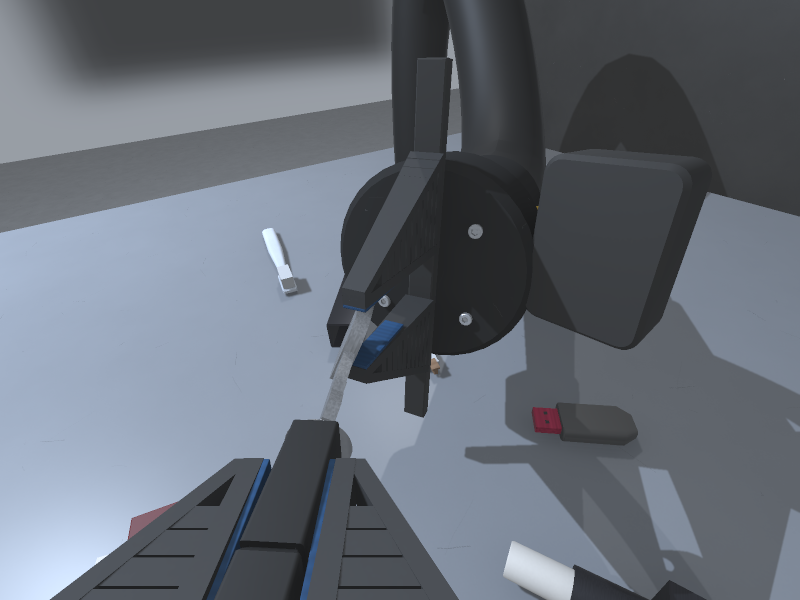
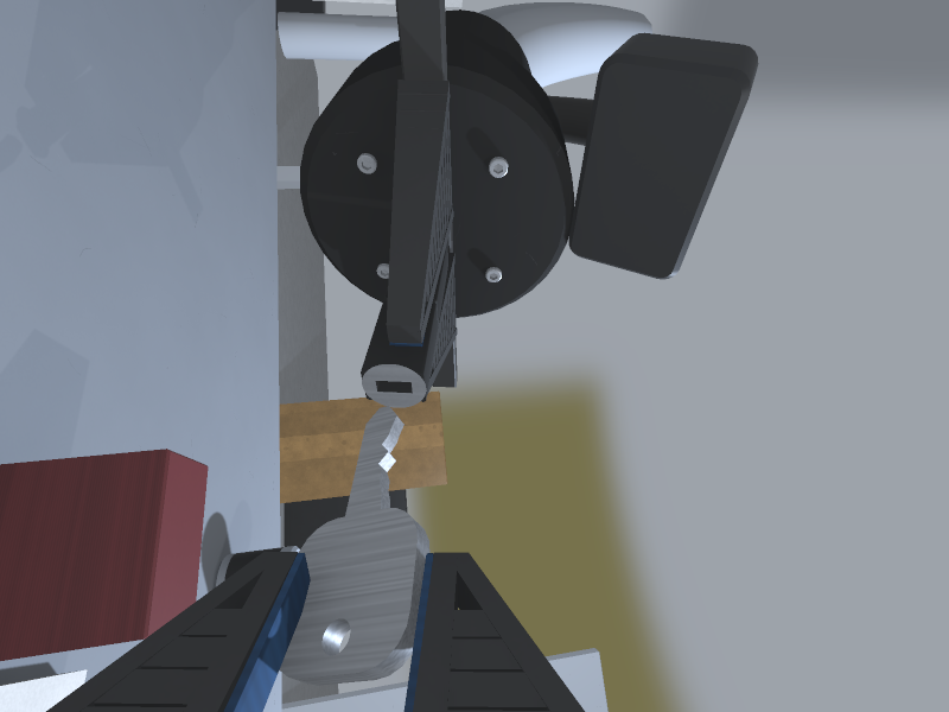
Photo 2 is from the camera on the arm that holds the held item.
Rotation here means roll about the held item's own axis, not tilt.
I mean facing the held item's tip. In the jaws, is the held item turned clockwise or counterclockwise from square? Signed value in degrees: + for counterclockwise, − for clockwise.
-22

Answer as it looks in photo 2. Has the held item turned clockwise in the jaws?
no

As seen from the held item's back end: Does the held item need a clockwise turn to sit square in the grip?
yes
